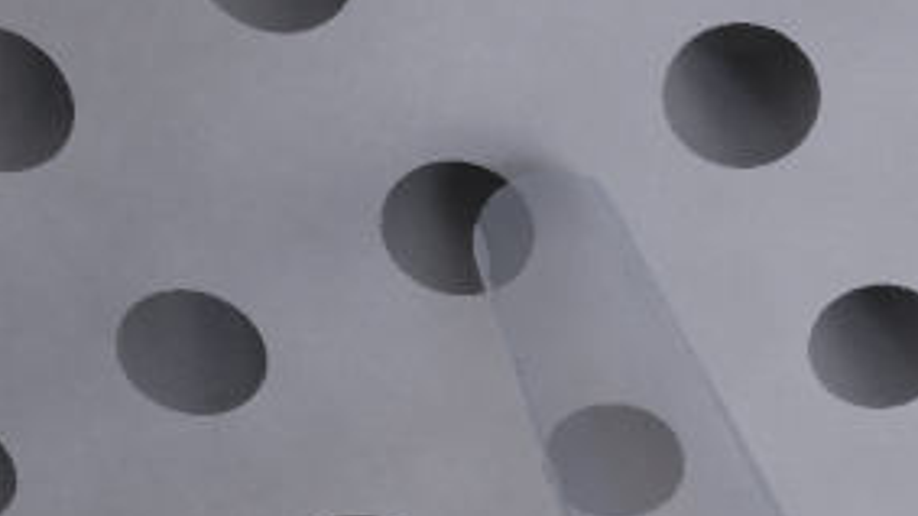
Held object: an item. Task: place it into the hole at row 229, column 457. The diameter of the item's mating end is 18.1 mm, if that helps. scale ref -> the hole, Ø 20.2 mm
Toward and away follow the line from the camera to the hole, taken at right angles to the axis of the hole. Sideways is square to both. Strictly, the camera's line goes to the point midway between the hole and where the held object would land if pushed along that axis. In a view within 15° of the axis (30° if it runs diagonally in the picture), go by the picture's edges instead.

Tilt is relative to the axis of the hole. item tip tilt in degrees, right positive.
-18
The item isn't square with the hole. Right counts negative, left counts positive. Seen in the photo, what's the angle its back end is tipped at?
-18°
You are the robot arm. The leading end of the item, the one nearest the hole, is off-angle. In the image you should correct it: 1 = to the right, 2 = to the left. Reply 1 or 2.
1
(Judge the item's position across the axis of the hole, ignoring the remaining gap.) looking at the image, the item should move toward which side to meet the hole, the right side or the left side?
the left side
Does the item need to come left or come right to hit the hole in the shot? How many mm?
Left, 10.6 mm
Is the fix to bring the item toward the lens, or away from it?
Away from the lens, 11.6 mm.
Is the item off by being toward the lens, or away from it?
Toward the lens, 11.6 mm.
